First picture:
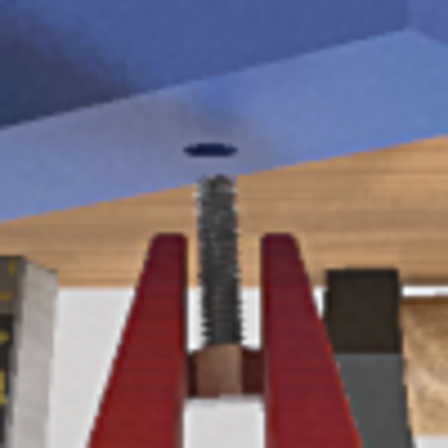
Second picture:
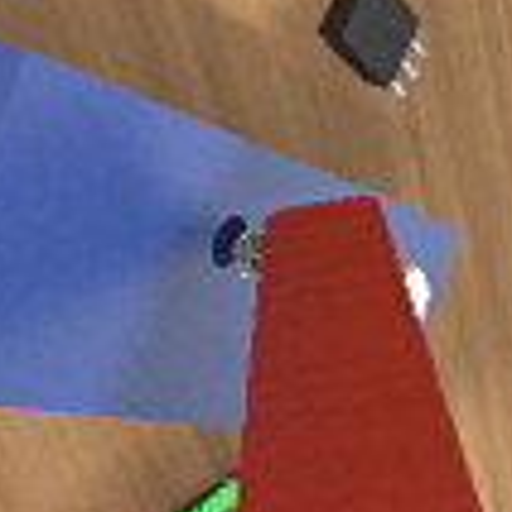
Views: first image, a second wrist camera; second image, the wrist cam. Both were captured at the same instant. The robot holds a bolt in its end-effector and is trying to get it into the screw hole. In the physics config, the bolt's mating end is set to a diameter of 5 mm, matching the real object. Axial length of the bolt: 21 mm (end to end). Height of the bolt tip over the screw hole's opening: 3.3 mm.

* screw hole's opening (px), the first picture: [210, 150]
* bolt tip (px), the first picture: [215, 180]
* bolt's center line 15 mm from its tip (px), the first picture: [222, 336]
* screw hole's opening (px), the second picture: [229, 241]
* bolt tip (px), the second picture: [246, 251]
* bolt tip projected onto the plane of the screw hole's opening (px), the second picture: [223, 242]
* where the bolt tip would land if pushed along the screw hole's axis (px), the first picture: [215, 148]
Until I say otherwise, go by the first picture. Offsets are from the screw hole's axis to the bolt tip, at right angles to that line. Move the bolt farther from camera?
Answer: Yes
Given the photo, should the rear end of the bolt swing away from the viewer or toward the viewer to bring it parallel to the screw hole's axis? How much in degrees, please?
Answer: 1° toward
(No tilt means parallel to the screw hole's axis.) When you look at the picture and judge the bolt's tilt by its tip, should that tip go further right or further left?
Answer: The tip should go further right.
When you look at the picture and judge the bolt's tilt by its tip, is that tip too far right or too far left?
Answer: The tip is too far left.
